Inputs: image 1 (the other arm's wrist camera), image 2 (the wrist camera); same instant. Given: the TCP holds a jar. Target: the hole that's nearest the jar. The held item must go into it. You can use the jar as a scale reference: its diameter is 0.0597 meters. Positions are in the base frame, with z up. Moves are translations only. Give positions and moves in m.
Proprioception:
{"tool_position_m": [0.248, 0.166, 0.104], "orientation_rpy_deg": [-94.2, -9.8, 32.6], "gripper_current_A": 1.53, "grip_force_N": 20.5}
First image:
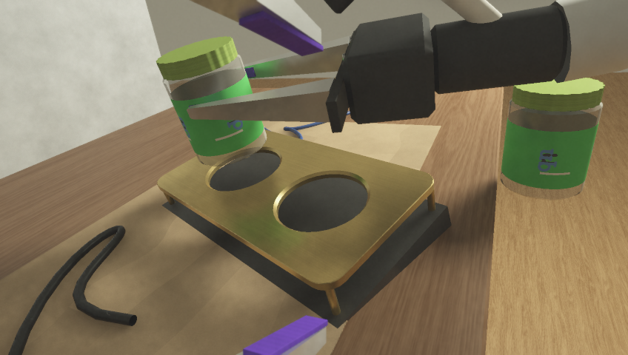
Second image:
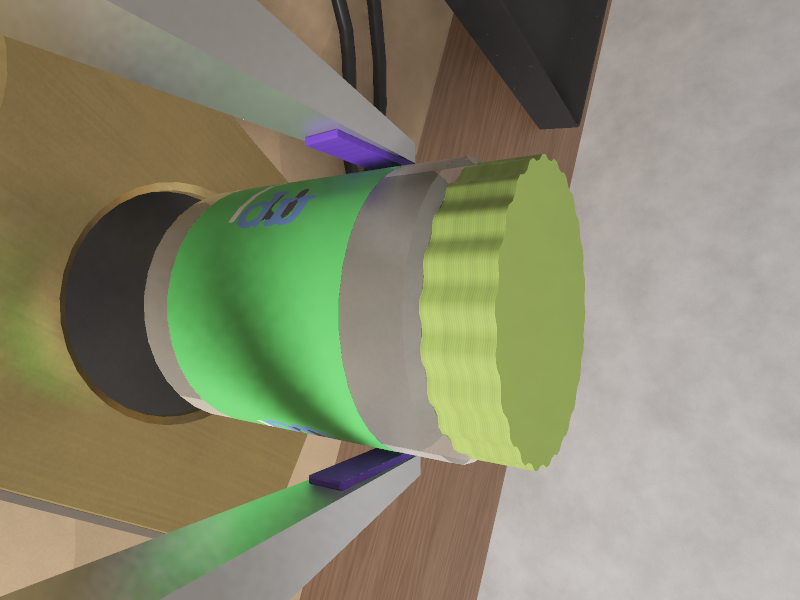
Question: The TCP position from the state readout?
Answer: [0.248, 0.166, 0.104]
